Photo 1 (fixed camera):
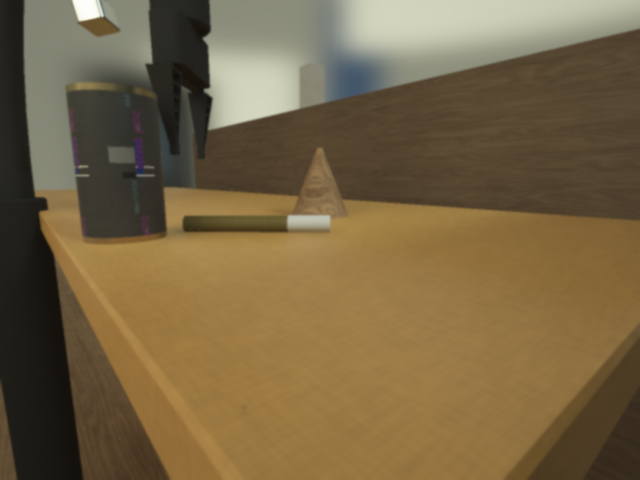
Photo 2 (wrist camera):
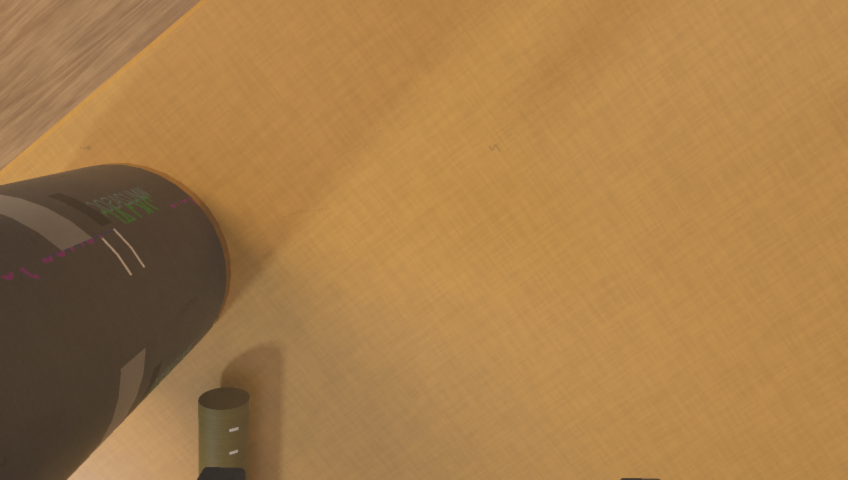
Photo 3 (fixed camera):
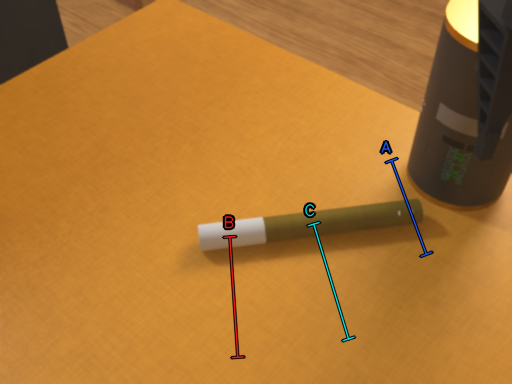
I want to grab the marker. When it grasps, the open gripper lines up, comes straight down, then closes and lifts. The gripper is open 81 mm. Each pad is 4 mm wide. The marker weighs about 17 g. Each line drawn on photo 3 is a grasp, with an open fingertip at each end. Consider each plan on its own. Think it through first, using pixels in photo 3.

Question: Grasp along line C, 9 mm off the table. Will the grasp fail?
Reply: Open fingertips: (313, 224) and (348, 338)
Way in: a finger hits the marker at (309, 216).
Answer: Yes

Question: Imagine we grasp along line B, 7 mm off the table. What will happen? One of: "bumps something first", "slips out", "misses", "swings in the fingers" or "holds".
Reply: Open fingertips: (229, 236) and (237, 357)
Way in: a finger hits the marker at (234, 226).
Answer: bumps something first
